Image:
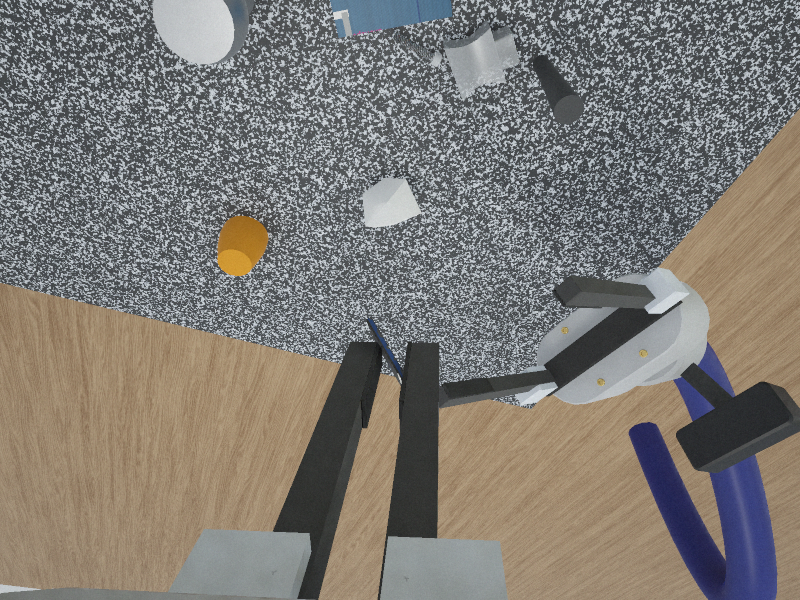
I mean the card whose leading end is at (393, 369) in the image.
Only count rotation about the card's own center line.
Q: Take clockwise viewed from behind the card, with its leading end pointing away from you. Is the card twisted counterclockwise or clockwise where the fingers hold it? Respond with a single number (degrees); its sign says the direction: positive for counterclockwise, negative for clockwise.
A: 32
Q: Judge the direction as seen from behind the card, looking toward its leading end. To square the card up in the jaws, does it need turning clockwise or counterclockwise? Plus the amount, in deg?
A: clockwise, 32°
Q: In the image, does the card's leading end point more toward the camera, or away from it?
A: away
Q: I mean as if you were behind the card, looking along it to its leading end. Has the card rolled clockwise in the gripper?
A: no
